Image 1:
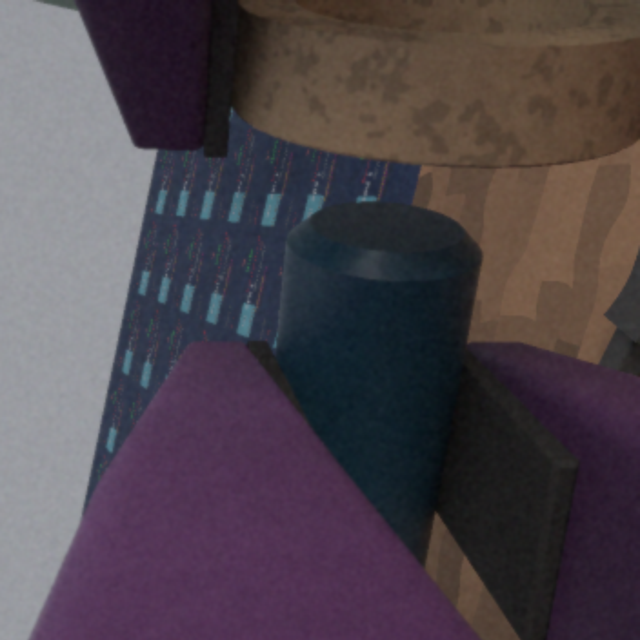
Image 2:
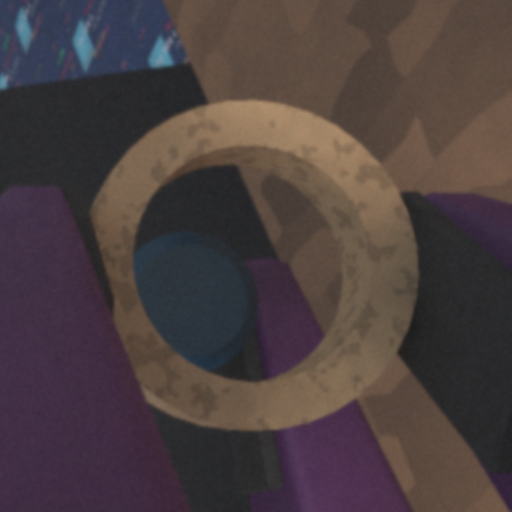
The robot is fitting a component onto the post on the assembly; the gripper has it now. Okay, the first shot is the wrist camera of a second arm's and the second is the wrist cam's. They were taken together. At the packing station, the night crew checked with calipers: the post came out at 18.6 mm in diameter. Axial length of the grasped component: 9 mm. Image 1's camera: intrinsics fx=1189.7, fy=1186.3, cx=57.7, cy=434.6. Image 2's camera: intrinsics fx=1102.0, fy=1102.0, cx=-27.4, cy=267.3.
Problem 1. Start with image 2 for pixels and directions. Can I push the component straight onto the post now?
Yes. It's lined up and straight, so slide it straight on.
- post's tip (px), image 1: (386, 225)
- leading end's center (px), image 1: (429, 110)
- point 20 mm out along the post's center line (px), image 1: (416, 8)
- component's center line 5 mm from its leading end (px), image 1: (437, 55)
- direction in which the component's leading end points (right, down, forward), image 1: [0.00, 0.87, 0.49]
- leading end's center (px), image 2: (231, 273)
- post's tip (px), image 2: (190, 300)
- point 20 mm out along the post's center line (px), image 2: (227, 281)
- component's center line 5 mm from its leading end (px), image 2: (242, 267)
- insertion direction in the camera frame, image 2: [-0.01, 0.13, 0.99]
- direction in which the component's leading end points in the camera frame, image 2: [-0.01, 0.13, 0.99]
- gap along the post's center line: 10.6 mm
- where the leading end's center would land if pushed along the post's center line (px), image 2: (211, 283)
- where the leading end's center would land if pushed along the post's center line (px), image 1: (412, 219)

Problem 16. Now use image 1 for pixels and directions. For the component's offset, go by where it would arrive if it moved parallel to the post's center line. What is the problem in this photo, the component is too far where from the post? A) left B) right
B
